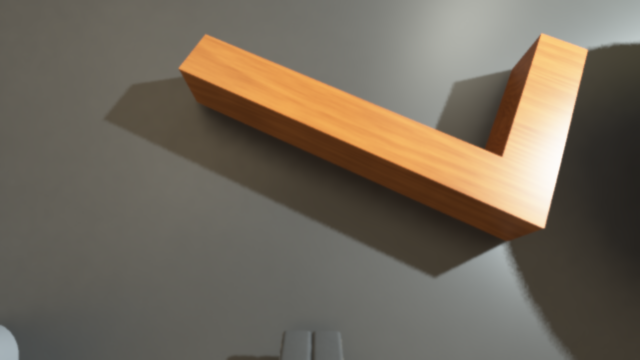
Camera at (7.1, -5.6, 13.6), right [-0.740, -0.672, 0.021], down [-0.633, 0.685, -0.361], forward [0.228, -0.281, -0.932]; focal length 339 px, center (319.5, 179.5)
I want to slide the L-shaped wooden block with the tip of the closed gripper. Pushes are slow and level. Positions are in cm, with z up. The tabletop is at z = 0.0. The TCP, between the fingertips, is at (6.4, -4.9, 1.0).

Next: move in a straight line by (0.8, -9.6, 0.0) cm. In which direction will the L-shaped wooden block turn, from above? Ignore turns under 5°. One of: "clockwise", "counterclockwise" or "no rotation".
counterclockwise

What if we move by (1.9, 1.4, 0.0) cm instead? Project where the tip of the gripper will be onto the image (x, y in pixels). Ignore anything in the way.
(241, 335)
